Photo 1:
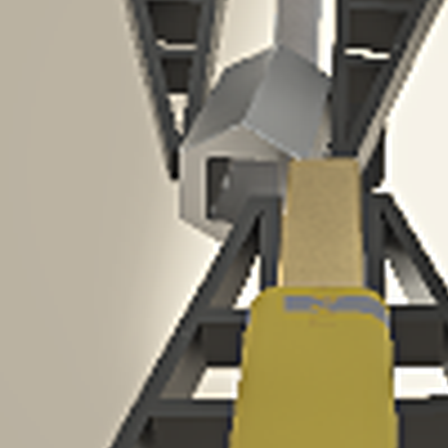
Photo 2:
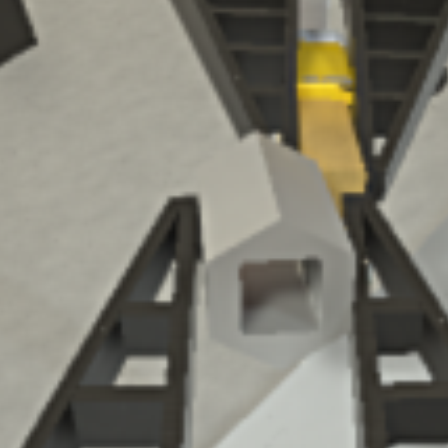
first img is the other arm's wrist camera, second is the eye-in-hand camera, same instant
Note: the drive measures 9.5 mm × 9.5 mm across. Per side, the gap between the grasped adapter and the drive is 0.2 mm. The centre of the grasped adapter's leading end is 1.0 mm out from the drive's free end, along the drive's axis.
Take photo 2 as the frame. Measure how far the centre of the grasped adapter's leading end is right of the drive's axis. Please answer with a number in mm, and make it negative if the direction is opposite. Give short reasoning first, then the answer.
Leading end at (257, 195), drive at (332, 199)
Gap along the axis ≈ 1.0 mm
Pushed straight on, it lands at (257, 193)
Its miss has a component of 74.7 px left
Scale that way ≈ 6.7 px/mm
Offset = 74.7 / 6.7 = 11.1 mm
Final answer: -11.1
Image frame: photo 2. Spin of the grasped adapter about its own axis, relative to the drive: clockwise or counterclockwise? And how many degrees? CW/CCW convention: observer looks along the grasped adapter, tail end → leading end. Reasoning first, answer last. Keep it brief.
Across its leading end, its midline runs from (197, 198) to (316, 192)
Matched to the drive, that would run from (197, 196) to (316, 195)
So it's rolled about 3° counterclockwise
Final answer: counterclockwise, 3°
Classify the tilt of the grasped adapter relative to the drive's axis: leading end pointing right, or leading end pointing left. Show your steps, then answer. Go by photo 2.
Leading end at (257, 195)
30 mm back along its center line: (278, 284)
If it were straight, that would be at (255, 285)
The difference has a component of 22.6 px right
At about 8.16 px/mm, that's 22.6 / 8.16 = 2.8 mm
Its tail end leans asin(2.8 / 30) = 5° that way, so its leading end points left
Final answer: left
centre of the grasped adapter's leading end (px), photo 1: (241, 192)
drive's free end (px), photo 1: (324, 191)
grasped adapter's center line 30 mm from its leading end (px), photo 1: (274, 109)
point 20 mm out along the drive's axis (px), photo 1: (326, 132)
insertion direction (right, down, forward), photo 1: [0.02, 0.42, -0.91]
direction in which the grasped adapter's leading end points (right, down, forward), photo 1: [-0.07, 0.42, -0.91]
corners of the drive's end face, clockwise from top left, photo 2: (302, 168), (366, 170), (362, 228), (299, 227)
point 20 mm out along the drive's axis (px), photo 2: (341, 255)
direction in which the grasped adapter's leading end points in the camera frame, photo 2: [-0.11, -0.32, 0.94]
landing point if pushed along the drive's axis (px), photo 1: (241, 195)
